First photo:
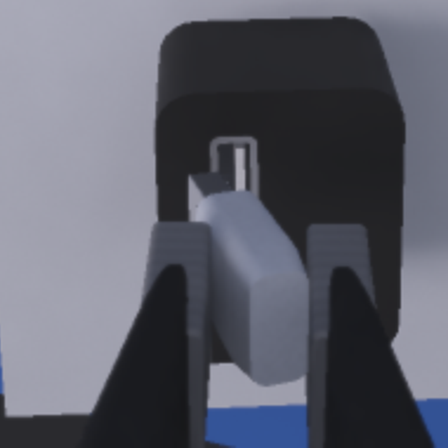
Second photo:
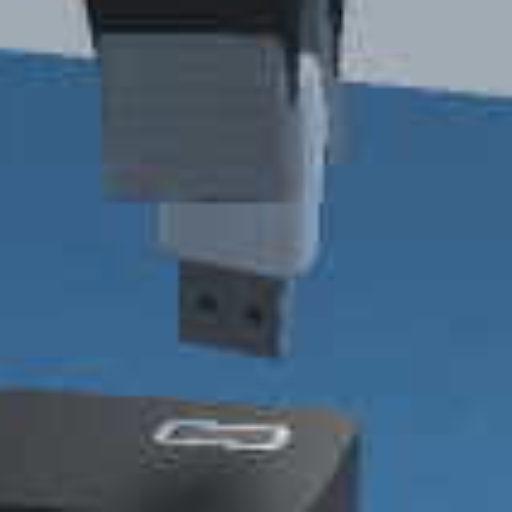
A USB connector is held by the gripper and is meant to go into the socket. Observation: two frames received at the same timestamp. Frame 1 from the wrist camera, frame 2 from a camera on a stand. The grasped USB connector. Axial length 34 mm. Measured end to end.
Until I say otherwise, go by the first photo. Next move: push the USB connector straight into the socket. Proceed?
No. Swing the USB connector's rear end 14.9° to the left and 8.0° away from the viewer, pivoting on its tip. Shift the USB connector 4.5 mm to the right and 0.5 mm away from the viewer. Then slide it straight in.
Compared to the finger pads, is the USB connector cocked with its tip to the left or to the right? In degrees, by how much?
Left, 17.7°
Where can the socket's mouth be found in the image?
(234, 179)
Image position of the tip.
(204, 212)
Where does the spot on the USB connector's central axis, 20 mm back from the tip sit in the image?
(245, 274)
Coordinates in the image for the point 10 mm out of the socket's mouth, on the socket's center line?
(236, 216)
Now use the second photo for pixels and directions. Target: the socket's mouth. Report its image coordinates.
(222, 435)
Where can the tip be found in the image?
(233, 342)
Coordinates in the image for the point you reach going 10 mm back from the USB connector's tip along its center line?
(237, 265)
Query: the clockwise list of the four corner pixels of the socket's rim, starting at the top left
(174, 424), (281, 431), (271, 445), (163, 438)
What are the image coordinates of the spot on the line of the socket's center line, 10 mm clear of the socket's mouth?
(219, 348)
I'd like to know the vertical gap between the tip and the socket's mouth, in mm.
9.4 mm
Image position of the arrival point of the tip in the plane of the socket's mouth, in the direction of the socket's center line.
(235, 422)
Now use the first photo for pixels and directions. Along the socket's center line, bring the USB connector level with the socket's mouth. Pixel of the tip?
(203, 178)
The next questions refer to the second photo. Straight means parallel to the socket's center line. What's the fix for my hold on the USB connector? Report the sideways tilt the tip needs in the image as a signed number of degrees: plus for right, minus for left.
4.1°
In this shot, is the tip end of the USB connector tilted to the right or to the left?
It's tilted to the left.
